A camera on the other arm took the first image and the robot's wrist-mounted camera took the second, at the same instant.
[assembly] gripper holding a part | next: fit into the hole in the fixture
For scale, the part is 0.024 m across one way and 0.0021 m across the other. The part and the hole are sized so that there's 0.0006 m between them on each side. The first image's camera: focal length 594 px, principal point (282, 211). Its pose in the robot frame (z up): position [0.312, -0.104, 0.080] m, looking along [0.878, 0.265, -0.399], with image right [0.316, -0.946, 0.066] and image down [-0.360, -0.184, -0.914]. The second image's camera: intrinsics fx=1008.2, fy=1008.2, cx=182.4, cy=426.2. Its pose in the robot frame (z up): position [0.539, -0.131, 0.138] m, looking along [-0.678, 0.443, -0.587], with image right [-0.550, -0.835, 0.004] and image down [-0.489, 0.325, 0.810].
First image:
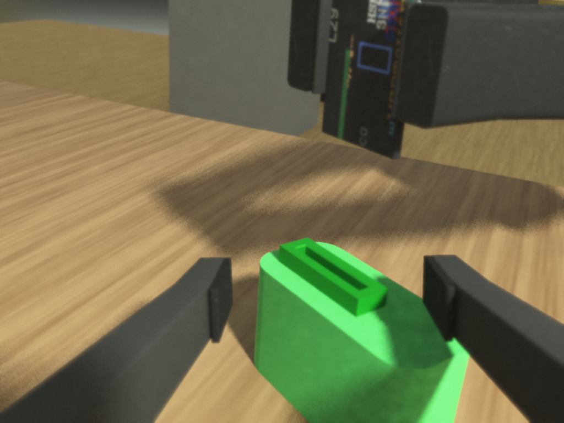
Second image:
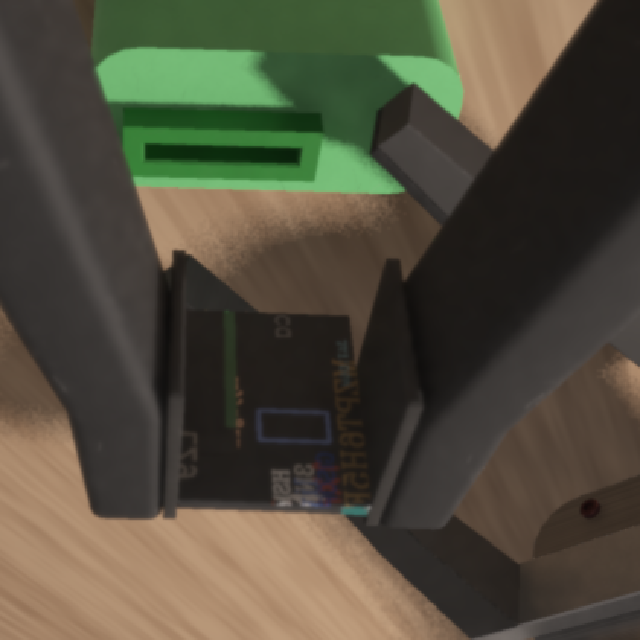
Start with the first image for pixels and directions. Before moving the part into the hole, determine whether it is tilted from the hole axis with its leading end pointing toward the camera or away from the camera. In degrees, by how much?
Toward, 1 degree

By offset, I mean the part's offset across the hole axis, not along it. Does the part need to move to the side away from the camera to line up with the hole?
Yes
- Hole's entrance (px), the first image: (330, 265)
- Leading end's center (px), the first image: (358, 144)
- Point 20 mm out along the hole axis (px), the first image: (338, 194)
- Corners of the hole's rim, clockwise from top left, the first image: (296, 247), (305, 244), (369, 285), (359, 289)
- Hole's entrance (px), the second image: (221, 155)
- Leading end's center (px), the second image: (265, 316)
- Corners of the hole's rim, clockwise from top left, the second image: (143, 144), (300, 149), (297, 165), (143, 161)
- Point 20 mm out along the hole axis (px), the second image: (225, 241)
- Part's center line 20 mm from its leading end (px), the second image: (270, 430)
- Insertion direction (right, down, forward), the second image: [0.00, -0.81, 0.59]
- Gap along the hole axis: 34.3 mm
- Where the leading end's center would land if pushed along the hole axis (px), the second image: (254, 159)
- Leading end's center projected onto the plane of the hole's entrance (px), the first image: (342, 275)

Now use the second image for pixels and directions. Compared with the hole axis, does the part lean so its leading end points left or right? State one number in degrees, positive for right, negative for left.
1

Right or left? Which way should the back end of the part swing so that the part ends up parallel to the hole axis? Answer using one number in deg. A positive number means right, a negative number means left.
1
